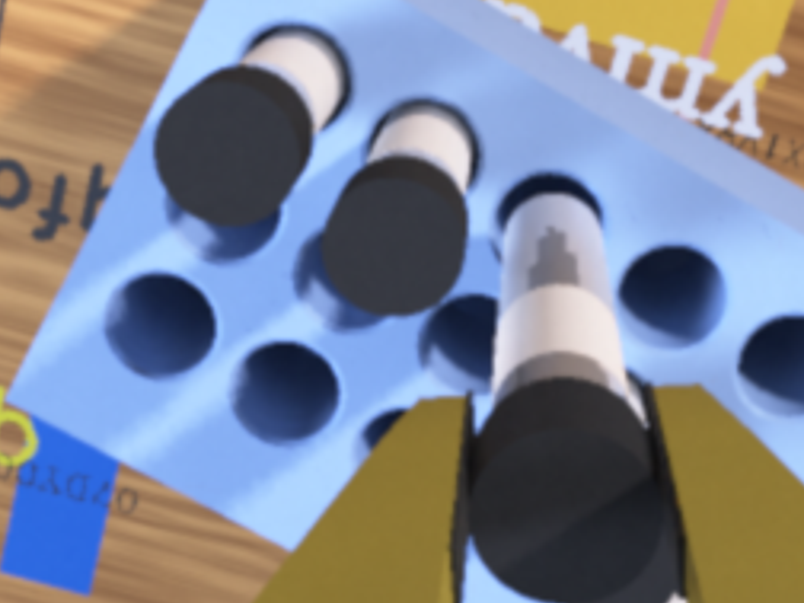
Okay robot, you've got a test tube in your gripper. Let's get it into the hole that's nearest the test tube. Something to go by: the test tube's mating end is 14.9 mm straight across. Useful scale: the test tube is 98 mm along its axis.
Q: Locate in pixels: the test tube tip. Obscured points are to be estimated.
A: (553, 240)
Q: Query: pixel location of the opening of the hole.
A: (549, 229)
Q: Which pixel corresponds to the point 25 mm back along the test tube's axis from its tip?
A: (555, 287)
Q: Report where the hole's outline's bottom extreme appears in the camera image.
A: (548, 282)
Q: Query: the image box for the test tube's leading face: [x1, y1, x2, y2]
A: [509, 197, 596, 281]
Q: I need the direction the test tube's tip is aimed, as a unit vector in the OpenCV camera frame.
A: [0.04, -0.33, 0.94]
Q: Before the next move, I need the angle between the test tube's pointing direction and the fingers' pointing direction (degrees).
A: 0
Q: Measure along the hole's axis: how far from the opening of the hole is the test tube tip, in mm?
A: Hard to tell from nearly end-on: about 0 to 15 mm. A side view would help.
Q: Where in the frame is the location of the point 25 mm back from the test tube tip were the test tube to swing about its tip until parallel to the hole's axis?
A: (555, 287)
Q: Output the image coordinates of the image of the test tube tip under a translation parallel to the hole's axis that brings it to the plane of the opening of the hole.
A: (552, 223)
